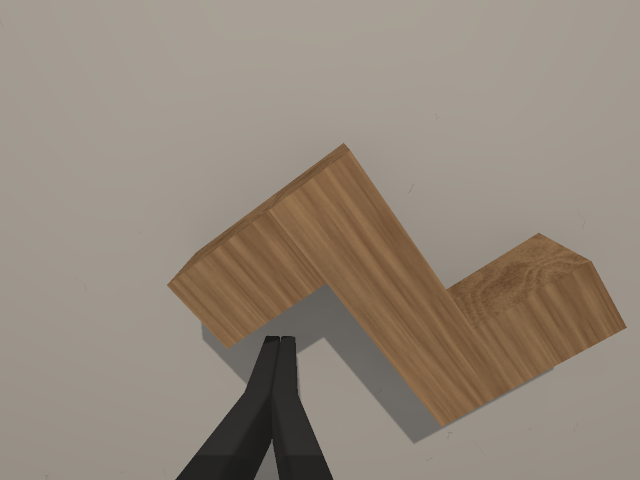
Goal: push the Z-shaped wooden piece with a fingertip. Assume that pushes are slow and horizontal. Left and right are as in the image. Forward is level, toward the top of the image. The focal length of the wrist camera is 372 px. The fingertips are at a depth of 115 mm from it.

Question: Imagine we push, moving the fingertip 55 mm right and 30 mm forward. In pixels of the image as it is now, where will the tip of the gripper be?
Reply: [470, 270]

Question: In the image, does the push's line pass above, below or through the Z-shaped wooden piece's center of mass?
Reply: Below it

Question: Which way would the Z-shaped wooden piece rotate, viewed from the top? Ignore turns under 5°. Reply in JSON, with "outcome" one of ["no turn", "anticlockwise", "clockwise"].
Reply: {"outcome": "anticlockwise"}

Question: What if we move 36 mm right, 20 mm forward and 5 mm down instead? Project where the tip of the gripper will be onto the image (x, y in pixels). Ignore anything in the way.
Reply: [399, 295]
